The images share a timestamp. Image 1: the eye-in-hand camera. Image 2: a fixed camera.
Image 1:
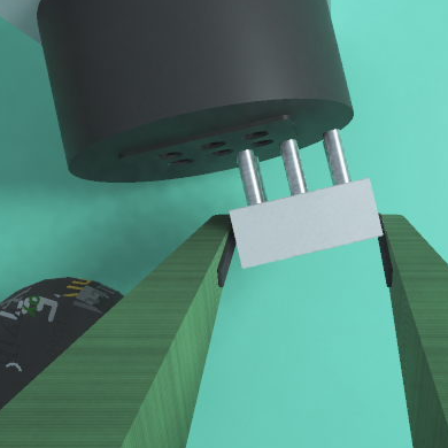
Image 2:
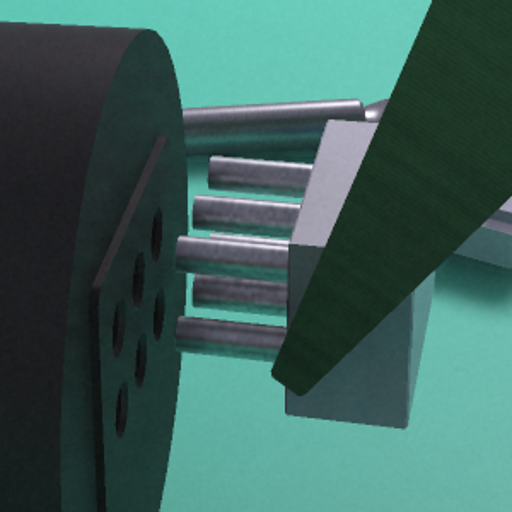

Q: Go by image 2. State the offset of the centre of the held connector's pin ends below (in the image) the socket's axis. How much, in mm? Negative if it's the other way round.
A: -9.7

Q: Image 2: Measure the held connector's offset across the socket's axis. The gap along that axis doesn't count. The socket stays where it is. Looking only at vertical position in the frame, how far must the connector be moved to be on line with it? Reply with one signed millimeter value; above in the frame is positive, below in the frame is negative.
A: -9.7 mm

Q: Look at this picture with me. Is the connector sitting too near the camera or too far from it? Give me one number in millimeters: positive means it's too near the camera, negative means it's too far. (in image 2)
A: -17.3 mm

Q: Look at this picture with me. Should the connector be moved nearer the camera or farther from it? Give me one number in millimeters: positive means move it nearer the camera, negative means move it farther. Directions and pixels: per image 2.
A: +17.3 mm

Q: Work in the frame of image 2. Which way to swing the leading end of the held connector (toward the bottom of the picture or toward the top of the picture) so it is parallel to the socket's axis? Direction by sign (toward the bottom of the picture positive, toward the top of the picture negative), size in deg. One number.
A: +1

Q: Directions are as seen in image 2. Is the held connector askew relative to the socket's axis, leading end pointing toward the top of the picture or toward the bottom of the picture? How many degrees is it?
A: up, 1°

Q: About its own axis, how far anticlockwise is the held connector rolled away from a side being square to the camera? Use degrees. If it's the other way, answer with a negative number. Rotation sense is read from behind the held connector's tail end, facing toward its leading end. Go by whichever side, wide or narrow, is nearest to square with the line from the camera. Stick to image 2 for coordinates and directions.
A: +29

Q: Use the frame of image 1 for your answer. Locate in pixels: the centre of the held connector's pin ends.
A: (288, 145)

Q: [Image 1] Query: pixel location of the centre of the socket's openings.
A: (217, 149)

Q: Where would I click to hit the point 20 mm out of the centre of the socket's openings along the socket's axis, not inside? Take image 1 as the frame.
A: (232, 219)

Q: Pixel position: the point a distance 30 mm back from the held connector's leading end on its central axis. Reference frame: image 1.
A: (313, 250)

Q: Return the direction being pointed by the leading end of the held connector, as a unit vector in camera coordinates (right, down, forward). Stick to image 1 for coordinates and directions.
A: [-0.23, -0.97, 0.04]

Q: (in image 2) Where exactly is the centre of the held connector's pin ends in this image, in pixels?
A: (194, 251)

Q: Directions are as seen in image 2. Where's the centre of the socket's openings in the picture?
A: (139, 320)

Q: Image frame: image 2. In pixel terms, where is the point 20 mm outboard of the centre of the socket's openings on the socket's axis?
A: (297, 335)

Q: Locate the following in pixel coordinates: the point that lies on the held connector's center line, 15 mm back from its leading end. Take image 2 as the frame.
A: (307, 262)

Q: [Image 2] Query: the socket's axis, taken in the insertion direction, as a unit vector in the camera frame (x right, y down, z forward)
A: [-0.94, -0.06, 0.33]

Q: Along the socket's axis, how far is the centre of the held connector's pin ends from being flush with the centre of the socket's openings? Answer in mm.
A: 3.5 mm

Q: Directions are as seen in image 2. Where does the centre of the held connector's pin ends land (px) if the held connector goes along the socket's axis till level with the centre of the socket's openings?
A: (169, 249)

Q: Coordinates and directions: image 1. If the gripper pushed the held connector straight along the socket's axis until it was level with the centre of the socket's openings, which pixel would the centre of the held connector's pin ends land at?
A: (286, 133)
